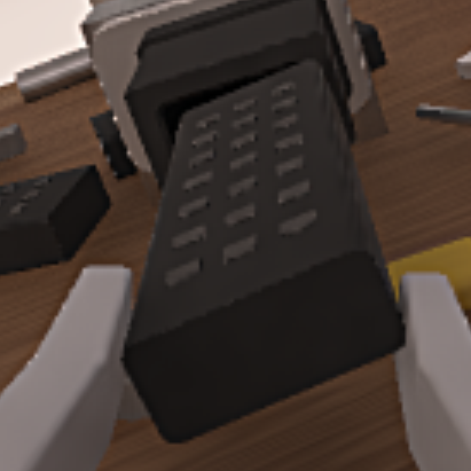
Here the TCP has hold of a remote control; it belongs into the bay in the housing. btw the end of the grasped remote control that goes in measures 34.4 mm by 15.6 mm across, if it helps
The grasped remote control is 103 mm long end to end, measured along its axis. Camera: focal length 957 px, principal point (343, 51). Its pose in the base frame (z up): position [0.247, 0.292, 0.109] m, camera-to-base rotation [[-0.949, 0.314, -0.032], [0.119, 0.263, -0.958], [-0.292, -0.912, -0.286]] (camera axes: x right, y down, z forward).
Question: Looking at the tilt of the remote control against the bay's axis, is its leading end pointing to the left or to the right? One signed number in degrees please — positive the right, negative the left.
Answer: -1
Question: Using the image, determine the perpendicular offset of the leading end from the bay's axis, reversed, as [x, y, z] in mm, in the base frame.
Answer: [4.7, -0.2, -0.3]
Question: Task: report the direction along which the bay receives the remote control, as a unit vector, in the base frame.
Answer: [-0.05, -1.00, 0.00]
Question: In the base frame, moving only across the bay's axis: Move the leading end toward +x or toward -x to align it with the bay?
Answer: +x
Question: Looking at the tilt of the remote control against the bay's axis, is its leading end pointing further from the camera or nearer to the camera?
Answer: further
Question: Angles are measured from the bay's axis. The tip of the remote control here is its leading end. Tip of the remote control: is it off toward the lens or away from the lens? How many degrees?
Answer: Away from the lens, 3°
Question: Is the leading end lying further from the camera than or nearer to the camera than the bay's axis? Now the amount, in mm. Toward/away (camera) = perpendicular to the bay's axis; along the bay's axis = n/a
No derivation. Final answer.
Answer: 2.1 mm nearer
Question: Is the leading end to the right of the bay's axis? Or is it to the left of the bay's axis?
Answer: right
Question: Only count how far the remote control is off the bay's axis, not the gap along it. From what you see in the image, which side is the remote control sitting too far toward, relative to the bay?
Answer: The right
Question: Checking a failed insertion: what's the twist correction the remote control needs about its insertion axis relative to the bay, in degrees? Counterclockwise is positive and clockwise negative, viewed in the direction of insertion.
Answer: -5°
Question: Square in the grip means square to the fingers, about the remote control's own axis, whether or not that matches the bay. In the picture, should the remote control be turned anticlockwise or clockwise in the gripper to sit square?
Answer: clockwise
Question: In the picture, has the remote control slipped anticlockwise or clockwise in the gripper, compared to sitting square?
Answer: anticlockwise
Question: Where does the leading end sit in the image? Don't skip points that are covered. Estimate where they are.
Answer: (260, 115)
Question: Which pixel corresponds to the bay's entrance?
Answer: (241, 118)
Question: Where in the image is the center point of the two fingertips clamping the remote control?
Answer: (265, 315)
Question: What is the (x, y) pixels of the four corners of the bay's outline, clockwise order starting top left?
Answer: (158, 109), (302, 63), (324, 127), (182, 171)
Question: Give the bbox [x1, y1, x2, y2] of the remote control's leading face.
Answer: [177, 56, 341, 174]
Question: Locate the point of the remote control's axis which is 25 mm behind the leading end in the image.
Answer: (261, 150)
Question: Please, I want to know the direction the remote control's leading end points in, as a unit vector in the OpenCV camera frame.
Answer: [-0.09, -0.22, 0.97]
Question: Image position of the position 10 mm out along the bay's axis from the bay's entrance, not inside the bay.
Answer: (240, 133)
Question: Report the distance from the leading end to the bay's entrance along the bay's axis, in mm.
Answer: 3.3
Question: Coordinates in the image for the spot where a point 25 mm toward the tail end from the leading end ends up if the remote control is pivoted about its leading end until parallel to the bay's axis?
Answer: (259, 157)
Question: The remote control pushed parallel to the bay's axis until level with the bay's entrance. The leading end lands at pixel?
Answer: (260, 110)
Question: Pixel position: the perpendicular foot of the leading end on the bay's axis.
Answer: (241, 123)
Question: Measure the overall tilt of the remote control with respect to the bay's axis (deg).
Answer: 3
